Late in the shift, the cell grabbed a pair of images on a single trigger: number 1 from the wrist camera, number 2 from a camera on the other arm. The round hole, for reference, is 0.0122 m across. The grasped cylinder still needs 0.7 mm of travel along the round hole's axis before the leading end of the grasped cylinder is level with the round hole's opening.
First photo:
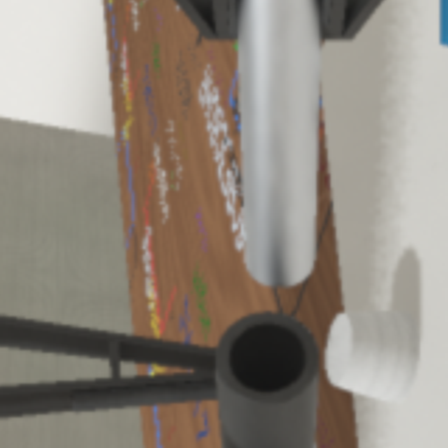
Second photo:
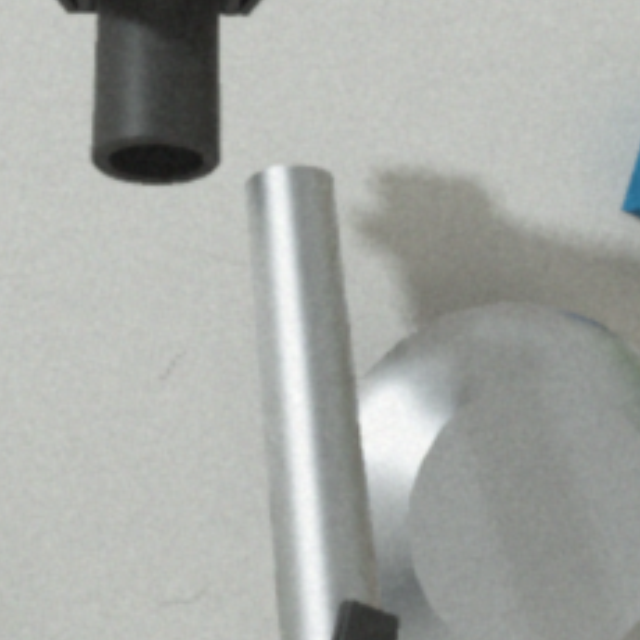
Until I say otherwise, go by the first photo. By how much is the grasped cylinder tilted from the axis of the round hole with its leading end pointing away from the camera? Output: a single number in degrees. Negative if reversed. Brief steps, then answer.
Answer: If it were straight, the grasped cylinder would be seen about 34° from end-on
It's seen about 37° from end-on
Its rear end leans 37 - 34 = 3° farther from the camera, so its leading end points closer to the camera
=> -3
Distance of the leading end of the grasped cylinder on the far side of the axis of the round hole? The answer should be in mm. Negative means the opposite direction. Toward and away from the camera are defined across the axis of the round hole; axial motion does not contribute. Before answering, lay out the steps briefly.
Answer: The first photo: leading end at [279, 259], round hole at [267, 355]
The second photo: leading end at [289, 181], round hole at [156, 163]
Let g be the gap along the axis, d the offset away from the first photo's camera, and s the offset to the right in the first photo
s ≈ 2.0 mm
In the first photo it looks 15.8 mm out along the axis: 0.49 g + 0.87 d - 0.01 s = 15.8
In the second photo it looks 2.2 mm out along the axis: 0.93 g + 0.05 d + 0.37 s = 2.2
Solving: g = 0.6 mm, d = 17.8 mm
=> 17.8
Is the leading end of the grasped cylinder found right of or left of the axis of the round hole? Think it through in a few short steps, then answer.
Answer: Leading end at [279, 259], round hole at [267, 355]
Gap along the axis ≈ 0.7 mm
Pushed straight in, it lands at [279, 261]
Its miss has a component of 12.5 px right
Scale that way ≈ 6.11 px/mm
Offset = 12.5 / 6.11 = 2.0 mm
=> Right
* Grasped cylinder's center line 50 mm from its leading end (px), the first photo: [279, 41]
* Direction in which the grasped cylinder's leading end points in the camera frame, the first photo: [-0.02, 0.71, 0.70]
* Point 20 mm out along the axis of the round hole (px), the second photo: [154, 318]
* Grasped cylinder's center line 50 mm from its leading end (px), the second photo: [328, 600]
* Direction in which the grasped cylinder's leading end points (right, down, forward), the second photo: [-0.06, -0.89, 0.45]
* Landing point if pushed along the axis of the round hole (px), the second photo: [288, 176]
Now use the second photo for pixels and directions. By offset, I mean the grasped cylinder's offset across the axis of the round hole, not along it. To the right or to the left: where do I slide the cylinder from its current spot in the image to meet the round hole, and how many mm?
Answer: To the left, 17.1 mm
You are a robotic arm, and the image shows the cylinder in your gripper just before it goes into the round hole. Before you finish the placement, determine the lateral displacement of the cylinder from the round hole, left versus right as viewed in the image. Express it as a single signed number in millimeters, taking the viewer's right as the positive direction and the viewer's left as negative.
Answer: +17.1 mm
